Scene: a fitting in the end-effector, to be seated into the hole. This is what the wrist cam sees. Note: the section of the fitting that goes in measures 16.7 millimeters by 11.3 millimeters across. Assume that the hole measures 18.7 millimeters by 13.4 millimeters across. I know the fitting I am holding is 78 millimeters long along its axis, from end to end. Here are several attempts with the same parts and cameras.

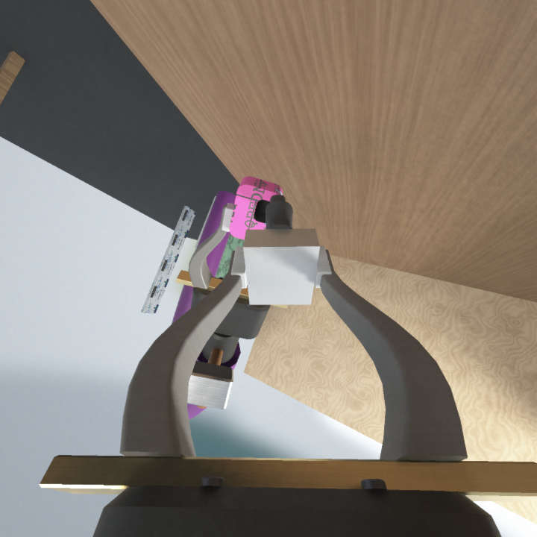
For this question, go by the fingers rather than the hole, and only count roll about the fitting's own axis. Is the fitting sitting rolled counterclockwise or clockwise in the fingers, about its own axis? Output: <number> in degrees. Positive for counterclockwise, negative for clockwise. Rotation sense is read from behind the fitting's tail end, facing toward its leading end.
0
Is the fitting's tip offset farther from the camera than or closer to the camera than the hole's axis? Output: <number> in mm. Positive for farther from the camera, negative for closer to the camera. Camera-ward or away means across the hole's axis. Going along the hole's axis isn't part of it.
-7
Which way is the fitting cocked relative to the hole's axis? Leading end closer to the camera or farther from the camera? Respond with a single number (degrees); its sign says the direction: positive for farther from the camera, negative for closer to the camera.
-4
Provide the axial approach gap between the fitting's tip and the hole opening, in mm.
1

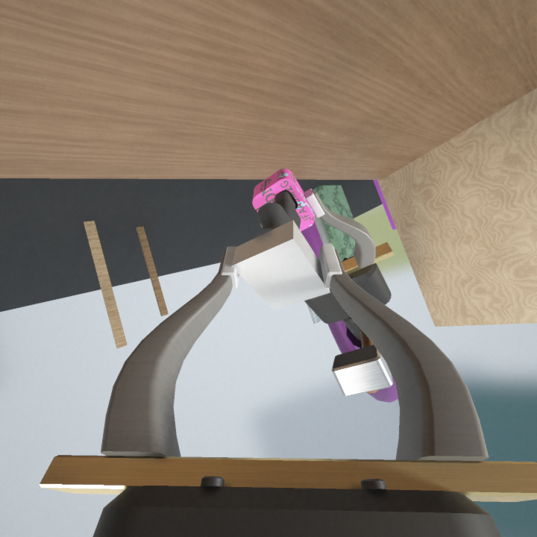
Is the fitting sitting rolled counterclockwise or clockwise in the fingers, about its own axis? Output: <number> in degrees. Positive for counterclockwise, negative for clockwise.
31
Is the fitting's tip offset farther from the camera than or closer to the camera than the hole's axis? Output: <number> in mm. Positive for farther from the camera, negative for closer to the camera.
-2
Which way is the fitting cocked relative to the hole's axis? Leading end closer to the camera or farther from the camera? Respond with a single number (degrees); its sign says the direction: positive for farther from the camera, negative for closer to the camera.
-2
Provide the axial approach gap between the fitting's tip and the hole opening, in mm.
2

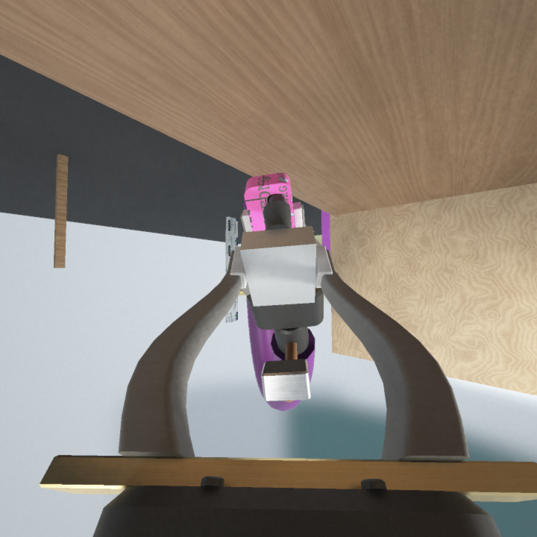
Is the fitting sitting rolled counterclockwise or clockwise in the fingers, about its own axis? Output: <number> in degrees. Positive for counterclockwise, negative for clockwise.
5
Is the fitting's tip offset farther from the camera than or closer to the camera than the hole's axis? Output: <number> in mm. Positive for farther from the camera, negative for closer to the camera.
-1
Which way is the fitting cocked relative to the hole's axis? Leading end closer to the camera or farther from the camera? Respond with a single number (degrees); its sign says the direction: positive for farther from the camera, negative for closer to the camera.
0
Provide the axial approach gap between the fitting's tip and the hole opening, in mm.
2

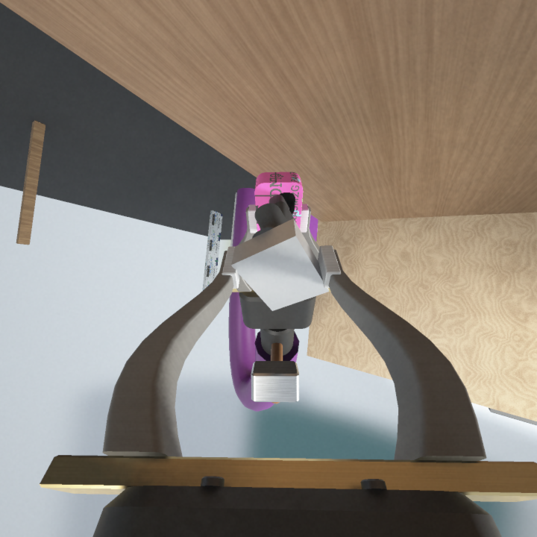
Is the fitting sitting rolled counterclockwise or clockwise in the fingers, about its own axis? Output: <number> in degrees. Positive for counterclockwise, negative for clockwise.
29
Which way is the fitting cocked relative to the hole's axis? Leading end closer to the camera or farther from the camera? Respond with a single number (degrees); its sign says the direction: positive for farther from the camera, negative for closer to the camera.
0
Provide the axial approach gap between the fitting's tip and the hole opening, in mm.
0

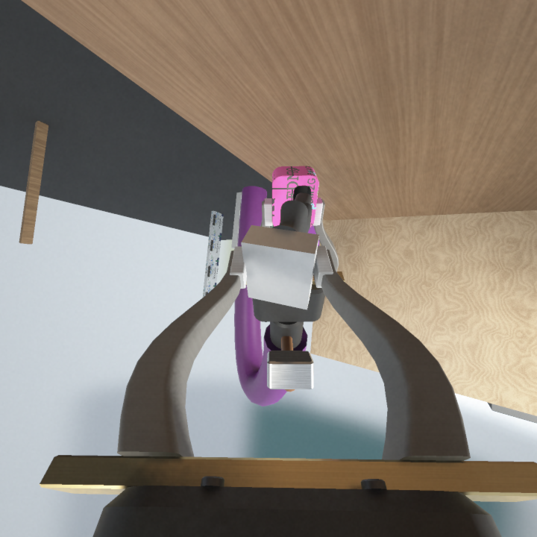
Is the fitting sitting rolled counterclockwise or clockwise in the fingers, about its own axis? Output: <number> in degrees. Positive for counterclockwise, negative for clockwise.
0
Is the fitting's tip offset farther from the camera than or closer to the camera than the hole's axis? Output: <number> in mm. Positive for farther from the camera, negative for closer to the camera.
-1
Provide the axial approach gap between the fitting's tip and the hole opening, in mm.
12

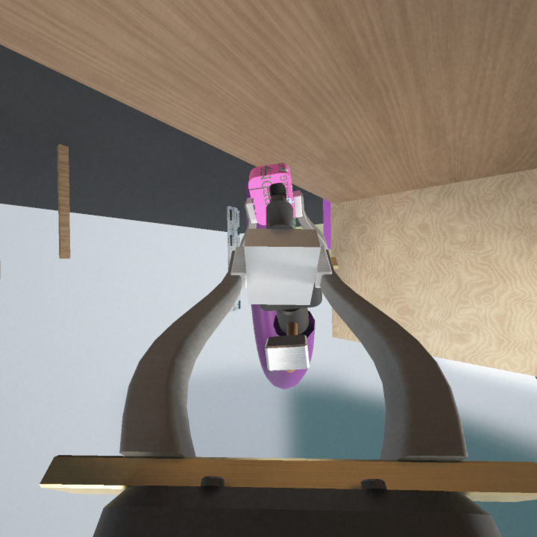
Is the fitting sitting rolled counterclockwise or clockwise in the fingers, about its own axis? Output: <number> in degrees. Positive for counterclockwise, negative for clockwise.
-1
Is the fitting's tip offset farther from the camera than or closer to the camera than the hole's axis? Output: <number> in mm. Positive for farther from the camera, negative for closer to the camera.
-3
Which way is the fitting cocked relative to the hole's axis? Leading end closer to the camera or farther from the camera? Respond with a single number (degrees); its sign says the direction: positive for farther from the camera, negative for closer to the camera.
3
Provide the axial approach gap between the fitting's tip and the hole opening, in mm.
23
